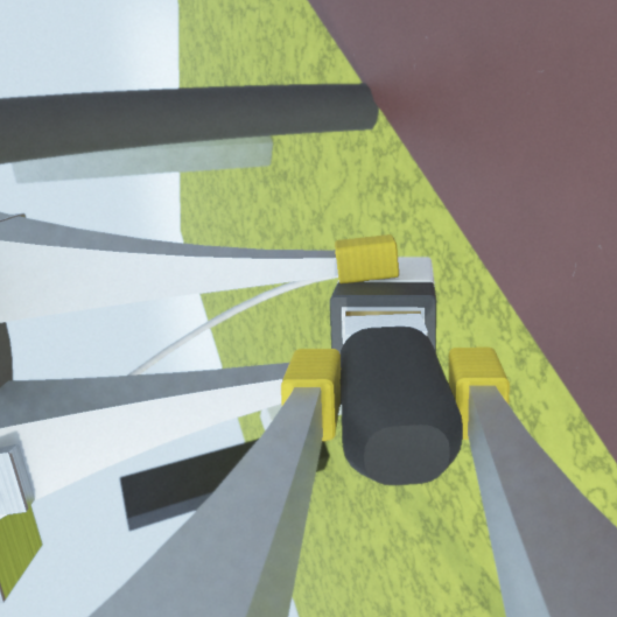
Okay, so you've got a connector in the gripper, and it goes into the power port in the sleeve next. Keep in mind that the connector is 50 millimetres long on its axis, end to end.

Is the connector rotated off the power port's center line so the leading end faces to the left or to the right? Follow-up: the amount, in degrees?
left, 7°

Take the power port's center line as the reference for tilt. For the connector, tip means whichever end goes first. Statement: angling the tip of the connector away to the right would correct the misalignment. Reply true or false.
true

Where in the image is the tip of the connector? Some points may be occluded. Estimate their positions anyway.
(382, 340)

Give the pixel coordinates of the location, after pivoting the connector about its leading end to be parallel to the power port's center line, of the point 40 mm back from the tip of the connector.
(372, 419)

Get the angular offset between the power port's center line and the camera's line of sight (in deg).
21°

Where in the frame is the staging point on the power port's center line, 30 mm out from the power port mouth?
(376, 389)

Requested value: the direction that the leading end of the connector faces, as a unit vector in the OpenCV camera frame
[-0.09, -0.29, 0.95]

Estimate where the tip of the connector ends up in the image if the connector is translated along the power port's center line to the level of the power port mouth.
(383, 336)

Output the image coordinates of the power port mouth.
(383, 336)

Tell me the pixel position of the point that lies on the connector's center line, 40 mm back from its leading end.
(400, 424)

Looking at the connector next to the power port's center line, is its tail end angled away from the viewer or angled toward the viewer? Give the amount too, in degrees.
away, 1°

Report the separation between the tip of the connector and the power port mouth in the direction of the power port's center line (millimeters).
2.4 mm
